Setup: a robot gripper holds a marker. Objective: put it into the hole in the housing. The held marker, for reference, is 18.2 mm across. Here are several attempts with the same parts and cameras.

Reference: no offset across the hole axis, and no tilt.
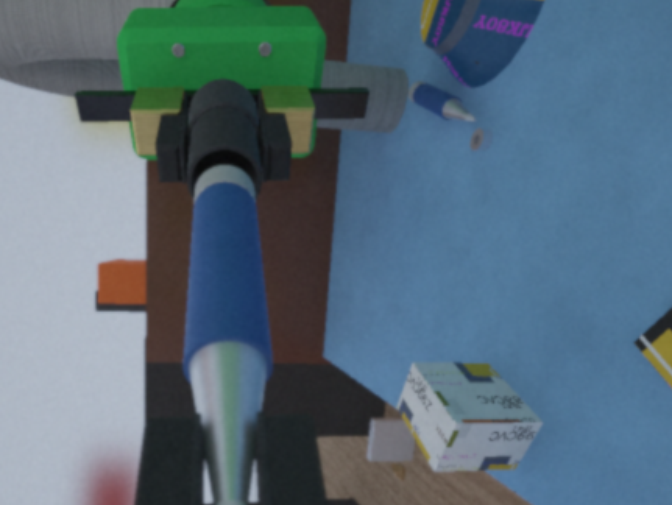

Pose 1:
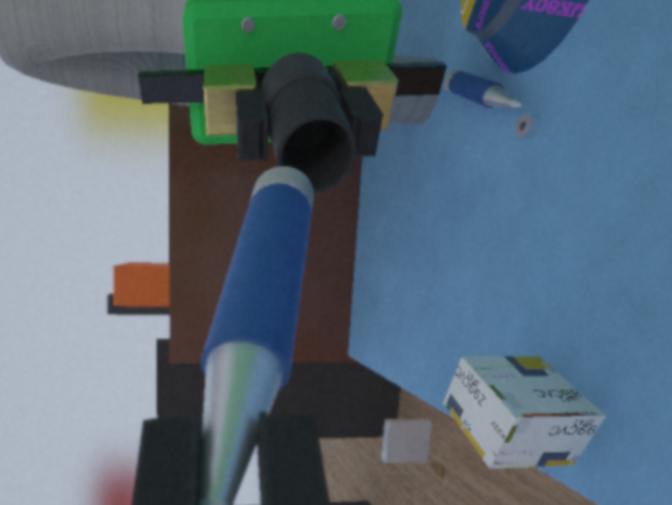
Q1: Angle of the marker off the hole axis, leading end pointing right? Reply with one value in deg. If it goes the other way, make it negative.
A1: 11

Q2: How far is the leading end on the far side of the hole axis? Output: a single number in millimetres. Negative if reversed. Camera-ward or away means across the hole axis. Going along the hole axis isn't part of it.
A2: 6
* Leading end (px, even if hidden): (283, 193)
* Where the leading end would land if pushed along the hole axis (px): (282, 187)

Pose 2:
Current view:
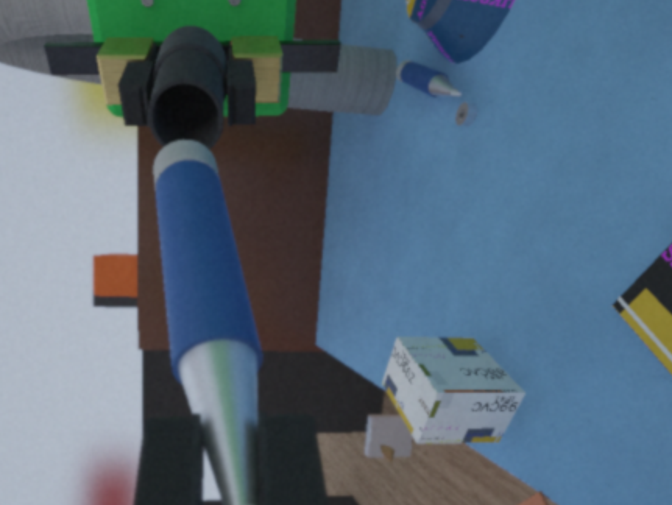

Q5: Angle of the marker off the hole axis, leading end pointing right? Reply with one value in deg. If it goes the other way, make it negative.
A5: -8

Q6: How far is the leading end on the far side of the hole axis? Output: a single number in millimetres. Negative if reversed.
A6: 5

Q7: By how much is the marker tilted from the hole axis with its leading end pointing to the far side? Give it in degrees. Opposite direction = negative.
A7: -4
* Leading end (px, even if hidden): (185, 168)
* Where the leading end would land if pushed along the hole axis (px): (188, 138)

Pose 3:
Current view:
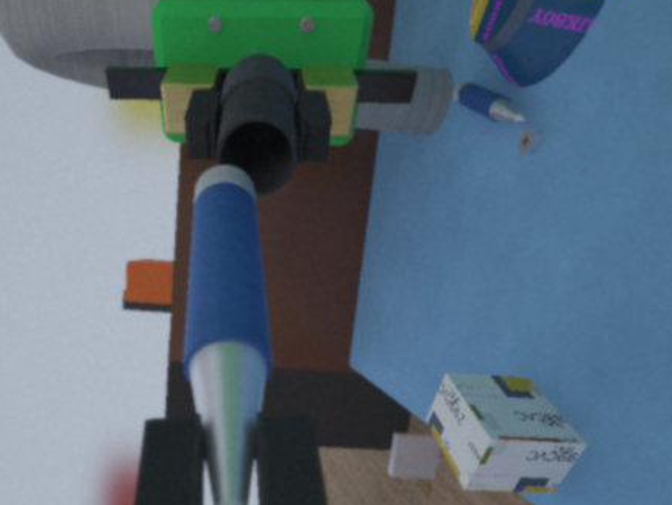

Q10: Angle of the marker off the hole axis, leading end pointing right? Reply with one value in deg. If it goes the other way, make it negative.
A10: -4

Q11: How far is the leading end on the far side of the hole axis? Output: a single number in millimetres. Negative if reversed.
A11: 11

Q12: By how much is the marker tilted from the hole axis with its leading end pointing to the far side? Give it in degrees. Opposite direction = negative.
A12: 0
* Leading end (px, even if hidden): (224, 192)
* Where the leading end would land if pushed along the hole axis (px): (224, 191)

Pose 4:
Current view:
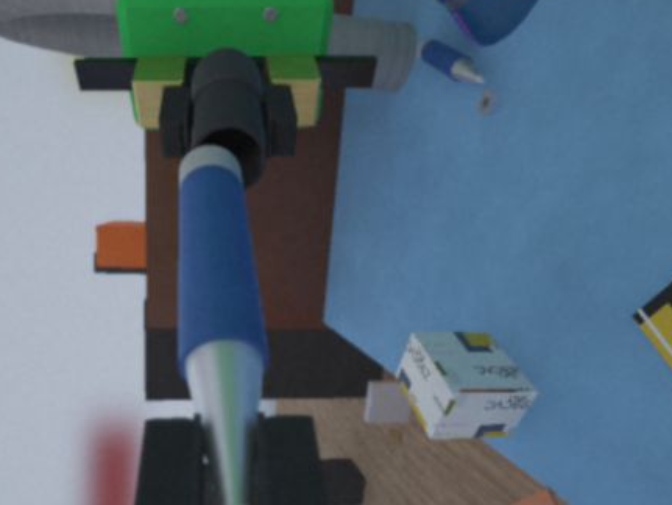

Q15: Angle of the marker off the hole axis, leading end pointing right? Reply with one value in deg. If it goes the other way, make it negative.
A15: -3

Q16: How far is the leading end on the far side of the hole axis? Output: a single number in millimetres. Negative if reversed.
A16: -2

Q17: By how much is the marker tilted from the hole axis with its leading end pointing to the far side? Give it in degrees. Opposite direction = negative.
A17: 0
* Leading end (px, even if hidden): (209, 173)
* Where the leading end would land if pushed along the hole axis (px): (210, 155)

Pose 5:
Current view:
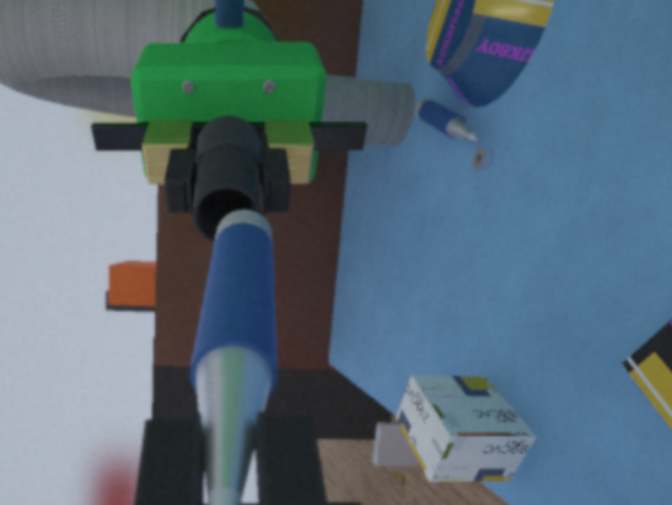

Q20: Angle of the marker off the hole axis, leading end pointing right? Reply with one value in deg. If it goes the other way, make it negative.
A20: 3

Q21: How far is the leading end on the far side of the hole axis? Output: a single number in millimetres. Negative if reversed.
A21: 0

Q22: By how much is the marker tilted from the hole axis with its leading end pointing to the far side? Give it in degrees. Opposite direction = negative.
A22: 10
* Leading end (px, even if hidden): (244, 236)
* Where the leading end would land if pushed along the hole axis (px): (243, 217)

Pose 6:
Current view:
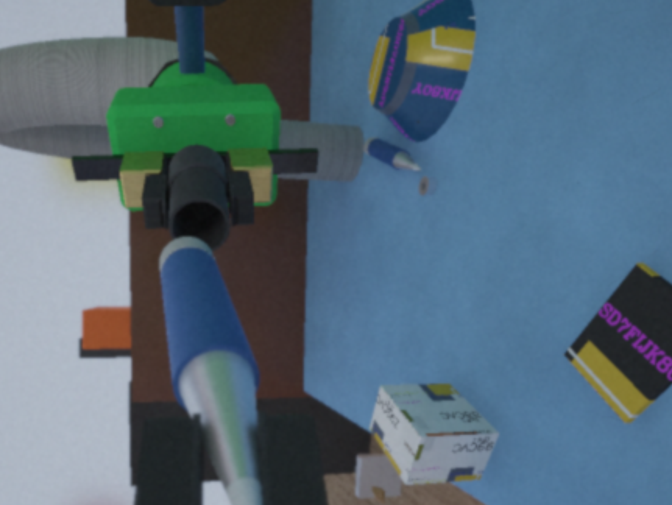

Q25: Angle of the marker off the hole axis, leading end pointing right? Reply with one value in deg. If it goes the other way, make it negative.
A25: -5

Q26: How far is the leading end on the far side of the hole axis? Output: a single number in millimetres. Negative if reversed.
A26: -2

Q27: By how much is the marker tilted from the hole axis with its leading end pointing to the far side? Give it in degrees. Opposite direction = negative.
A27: 11
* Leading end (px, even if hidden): (186, 262)
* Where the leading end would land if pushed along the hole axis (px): (186, 222)

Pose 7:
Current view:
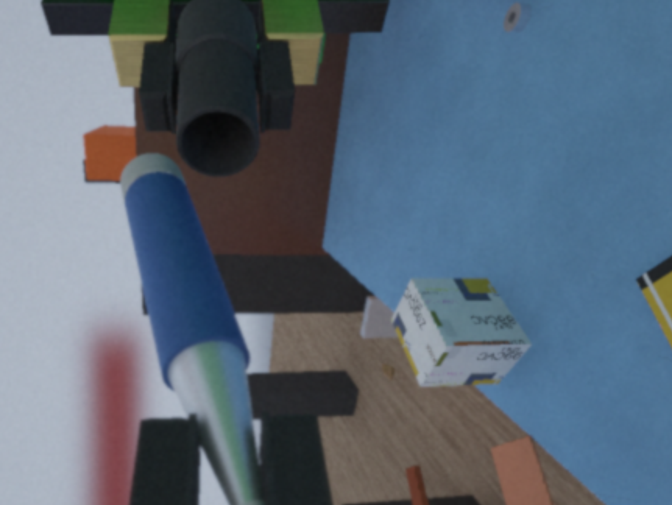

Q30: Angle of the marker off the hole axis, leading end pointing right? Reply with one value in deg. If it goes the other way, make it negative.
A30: -12

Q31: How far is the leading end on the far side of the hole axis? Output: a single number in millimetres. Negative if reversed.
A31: 10

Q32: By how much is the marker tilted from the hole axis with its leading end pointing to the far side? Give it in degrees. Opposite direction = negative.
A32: 13
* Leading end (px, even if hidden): (151, 181)
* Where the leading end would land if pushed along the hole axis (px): (152, 169)
